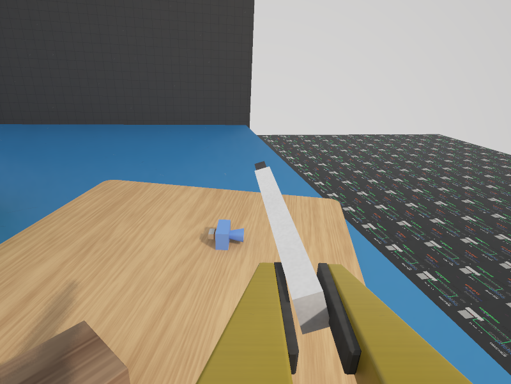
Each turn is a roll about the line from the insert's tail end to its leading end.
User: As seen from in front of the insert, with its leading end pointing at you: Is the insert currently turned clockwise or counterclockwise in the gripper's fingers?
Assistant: Clockwise
